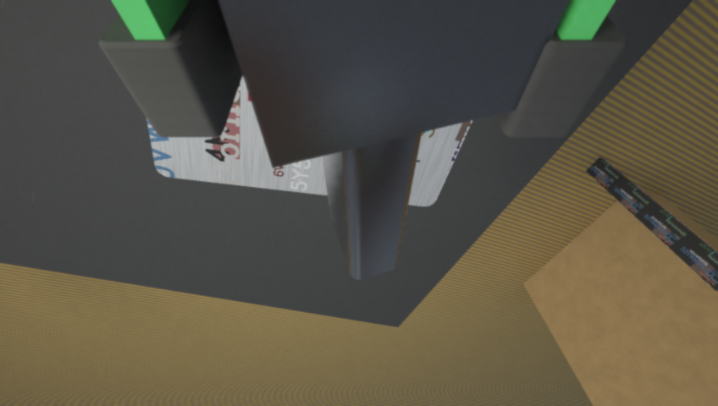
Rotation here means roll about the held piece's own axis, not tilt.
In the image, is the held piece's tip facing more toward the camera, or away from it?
Away
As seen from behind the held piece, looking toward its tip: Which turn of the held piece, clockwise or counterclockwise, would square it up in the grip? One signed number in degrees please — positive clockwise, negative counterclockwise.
19
